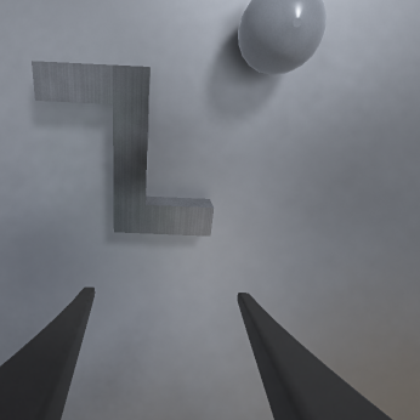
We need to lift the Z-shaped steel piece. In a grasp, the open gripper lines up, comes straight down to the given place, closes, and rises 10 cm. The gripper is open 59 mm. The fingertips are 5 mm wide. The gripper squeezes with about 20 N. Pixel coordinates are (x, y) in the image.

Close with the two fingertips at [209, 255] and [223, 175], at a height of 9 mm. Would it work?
No.
